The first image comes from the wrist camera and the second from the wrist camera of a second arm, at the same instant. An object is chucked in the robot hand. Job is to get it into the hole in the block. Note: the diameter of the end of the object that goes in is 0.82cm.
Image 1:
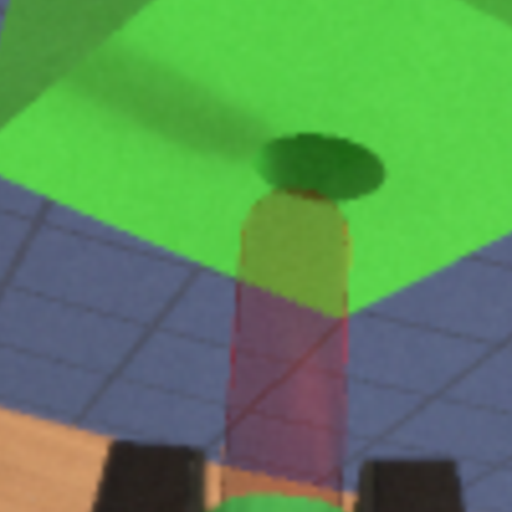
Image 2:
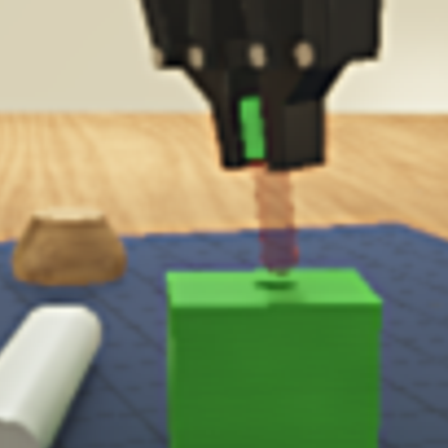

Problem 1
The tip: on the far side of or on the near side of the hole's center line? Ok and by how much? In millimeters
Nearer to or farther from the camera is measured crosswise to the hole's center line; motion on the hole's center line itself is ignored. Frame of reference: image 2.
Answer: near side, 0.7 mm

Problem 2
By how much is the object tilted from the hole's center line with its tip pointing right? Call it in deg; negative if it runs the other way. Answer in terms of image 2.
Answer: 6

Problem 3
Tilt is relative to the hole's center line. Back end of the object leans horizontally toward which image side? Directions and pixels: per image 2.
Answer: Left
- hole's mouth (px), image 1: (319, 169)
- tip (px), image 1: (297, 197)
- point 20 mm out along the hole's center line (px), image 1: (292, 405)
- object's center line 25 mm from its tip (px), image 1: (282, 491)
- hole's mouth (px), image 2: (275, 284)
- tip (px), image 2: (282, 275)
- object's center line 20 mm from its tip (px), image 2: (273, 188)
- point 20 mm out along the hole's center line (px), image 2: (276, 197)
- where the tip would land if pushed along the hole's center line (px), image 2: (282, 285)
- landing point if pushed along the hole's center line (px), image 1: (300, 171)

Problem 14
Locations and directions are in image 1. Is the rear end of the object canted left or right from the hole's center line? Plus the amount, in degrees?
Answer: right, 3°

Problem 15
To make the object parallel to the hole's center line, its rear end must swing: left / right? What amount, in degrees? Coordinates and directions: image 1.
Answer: left, 3°
